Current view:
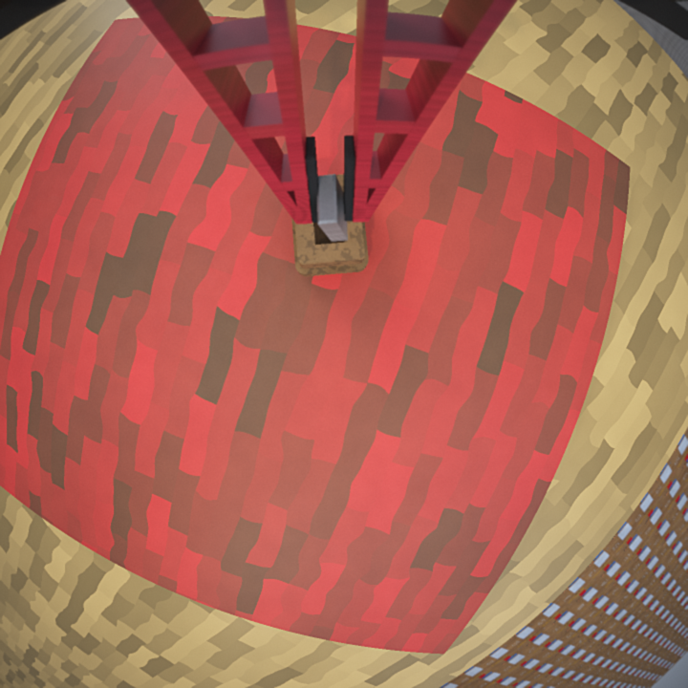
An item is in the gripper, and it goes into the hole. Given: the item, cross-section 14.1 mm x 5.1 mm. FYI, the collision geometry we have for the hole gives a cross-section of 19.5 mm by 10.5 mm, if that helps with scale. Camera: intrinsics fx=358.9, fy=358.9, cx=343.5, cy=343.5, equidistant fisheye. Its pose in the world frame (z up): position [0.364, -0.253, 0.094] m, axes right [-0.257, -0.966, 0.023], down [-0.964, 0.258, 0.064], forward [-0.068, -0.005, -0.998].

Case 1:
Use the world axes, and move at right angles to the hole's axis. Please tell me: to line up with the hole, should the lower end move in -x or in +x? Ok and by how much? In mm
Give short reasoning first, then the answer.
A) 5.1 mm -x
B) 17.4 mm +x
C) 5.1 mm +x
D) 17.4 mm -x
Move right ≈ -3.7 mm, along [-0.23, -0.97, 0.00]
Move away from the camera ≈ 4.4 mm, along [0.97, -0.23, 0.00]
x: -3.7 × -0.23 + 4.4 × 0.97 = 5.1 mm
Answer: C
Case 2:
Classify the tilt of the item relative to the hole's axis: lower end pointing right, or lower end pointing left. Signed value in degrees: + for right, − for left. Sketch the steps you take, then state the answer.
Lower end at [339, 220]
20 mm back along its center line: [327, 199]
If it were straight, that would be at [340, 199]
The difference has a component of 12.8 px left
At about 3.78 px/mm, that's 12.8 / 3.78 = 3.4 mm
Its back end leans asin(3.4 / 20) = 10° that way, so its lower end points right
Answer: 10
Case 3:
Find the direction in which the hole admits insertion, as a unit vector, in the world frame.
[0.00, 0.00, -1.00]
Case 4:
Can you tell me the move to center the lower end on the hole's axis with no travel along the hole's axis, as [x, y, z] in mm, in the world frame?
[5.1, 2.6, 0.0]
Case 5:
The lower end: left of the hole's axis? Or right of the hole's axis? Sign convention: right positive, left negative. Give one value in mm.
3.7
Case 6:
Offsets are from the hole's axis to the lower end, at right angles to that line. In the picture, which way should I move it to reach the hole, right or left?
left
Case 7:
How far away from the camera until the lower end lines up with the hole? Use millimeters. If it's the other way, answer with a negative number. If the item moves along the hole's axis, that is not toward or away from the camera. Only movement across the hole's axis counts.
4.4
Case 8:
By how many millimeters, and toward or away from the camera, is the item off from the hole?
4.4 mm toward the camera.
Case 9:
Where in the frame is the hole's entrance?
[328, 216]
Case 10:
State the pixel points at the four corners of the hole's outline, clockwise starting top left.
[311, 192], [340, 190], [345, 242], [315, 244]
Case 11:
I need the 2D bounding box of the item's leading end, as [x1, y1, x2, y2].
[332, 201, 345, 239]
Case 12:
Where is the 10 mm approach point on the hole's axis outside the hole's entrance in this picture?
[327, 208]
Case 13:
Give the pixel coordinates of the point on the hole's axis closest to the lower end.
[327, 207]
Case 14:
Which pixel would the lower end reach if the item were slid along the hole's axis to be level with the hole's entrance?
[338, 228]
